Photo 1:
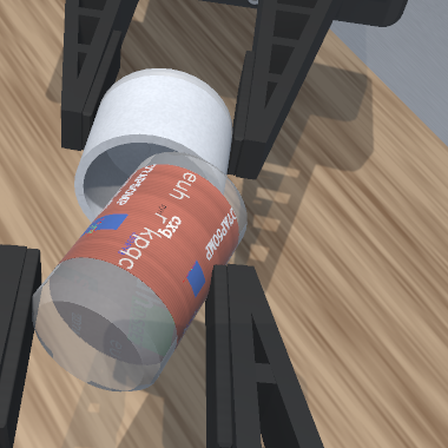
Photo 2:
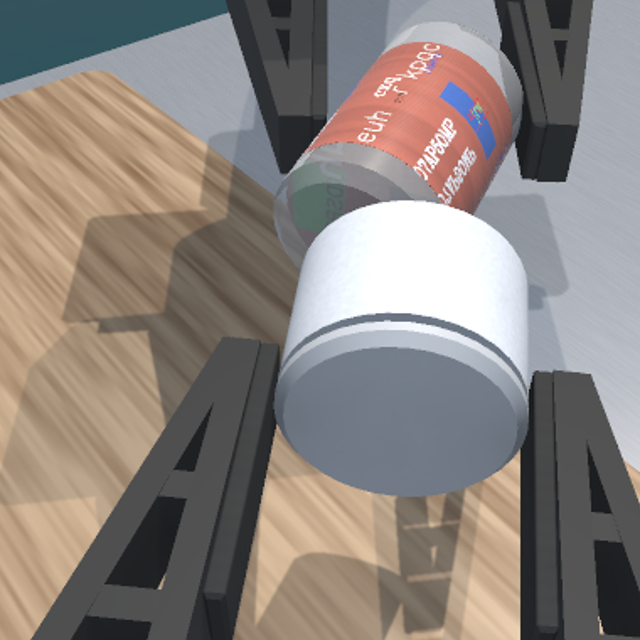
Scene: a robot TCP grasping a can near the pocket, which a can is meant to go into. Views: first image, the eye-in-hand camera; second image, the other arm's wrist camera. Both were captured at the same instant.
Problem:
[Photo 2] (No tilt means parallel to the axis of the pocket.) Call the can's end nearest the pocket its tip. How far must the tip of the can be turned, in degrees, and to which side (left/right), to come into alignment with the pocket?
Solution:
17.1 degrees, right
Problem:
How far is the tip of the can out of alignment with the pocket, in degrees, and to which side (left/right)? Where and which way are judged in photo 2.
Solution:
17.1 degrees, left
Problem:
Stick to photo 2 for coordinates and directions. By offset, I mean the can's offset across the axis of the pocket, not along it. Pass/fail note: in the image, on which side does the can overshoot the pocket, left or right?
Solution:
Left
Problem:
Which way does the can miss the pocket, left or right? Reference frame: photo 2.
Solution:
left
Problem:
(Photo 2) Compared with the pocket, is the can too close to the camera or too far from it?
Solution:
Too close
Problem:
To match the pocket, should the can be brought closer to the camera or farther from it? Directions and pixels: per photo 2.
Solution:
Farther
